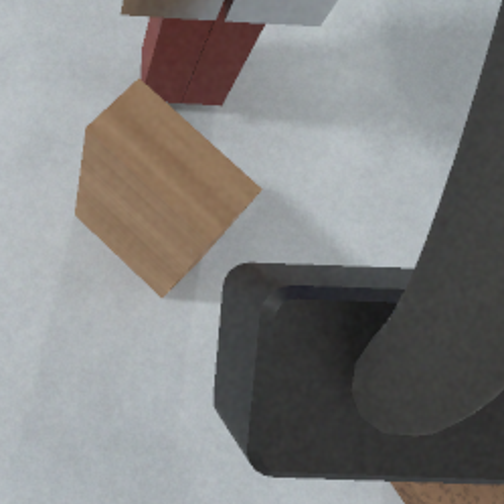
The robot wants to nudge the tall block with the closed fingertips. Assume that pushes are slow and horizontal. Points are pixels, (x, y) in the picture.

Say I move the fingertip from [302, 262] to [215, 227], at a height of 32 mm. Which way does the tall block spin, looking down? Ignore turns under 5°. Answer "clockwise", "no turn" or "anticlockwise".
no turn
